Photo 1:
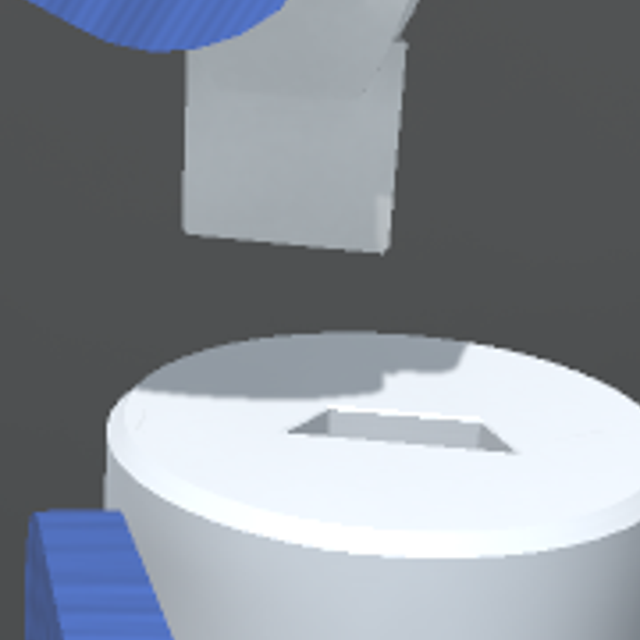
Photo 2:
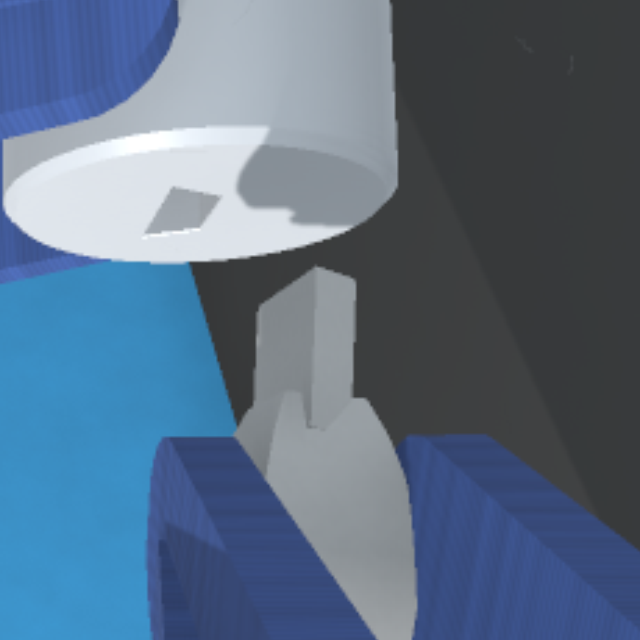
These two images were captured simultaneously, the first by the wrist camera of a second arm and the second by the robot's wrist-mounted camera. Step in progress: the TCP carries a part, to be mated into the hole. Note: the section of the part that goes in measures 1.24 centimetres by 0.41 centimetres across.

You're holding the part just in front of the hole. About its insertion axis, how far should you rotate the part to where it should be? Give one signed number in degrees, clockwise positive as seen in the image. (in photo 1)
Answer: -5.6°
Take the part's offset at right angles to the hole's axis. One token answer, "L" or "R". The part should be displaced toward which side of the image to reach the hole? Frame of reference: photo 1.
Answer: R
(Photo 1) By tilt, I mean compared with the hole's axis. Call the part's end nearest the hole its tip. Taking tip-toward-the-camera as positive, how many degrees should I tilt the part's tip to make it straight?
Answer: 4.5 degrees
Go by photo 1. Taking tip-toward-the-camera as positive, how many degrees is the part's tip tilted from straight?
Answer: -4.5 degrees
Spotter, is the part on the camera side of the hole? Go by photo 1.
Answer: No
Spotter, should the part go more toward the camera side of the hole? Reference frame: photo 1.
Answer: Yes
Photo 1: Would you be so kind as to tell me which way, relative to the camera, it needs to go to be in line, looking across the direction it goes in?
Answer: Toward the camera
